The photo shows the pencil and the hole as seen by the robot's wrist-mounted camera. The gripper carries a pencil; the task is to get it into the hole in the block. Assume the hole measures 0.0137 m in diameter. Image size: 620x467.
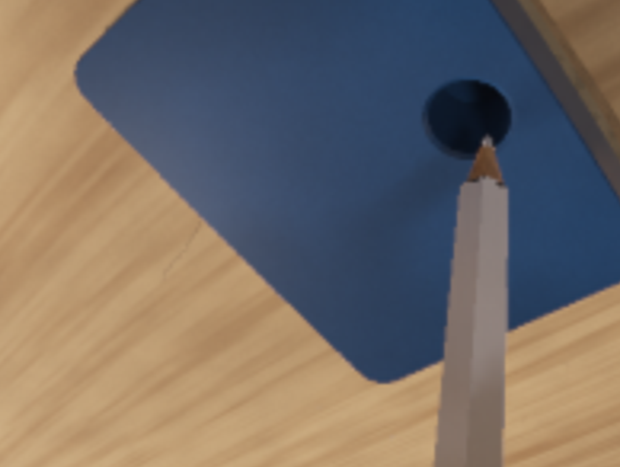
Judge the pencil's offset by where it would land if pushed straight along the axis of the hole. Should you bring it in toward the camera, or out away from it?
In toward the camera

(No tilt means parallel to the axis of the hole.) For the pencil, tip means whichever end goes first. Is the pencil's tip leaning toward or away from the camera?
It's leaning toward the camera.

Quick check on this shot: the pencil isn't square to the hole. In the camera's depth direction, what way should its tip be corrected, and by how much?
Away from the camera, 3°
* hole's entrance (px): [469, 119]
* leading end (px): [487, 137]
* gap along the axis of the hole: 0 mm
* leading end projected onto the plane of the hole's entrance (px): [487, 137]
